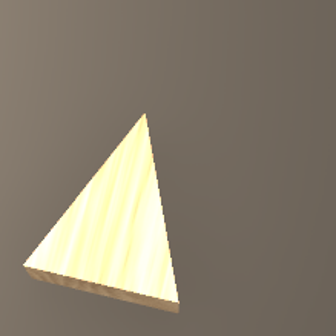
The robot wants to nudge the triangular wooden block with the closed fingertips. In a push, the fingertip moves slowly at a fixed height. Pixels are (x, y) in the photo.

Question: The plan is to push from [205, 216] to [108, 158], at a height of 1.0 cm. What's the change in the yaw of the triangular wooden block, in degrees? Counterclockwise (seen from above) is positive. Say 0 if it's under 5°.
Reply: 33
